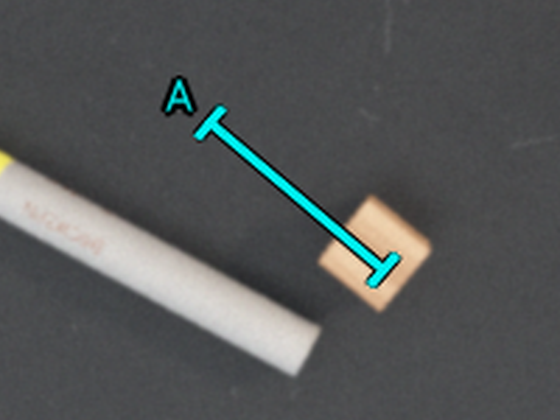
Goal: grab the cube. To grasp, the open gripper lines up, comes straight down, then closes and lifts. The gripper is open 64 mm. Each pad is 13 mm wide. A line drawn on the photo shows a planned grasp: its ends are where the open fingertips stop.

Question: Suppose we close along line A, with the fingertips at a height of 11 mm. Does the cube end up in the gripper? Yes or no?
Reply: No
